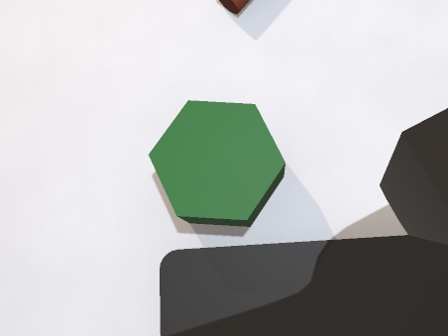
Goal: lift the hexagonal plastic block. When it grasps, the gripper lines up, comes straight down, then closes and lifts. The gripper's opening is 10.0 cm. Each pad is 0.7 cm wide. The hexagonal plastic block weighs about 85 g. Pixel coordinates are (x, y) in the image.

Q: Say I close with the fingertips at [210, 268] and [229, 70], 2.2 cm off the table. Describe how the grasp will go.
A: It's held firmly, and lifts cleanly.
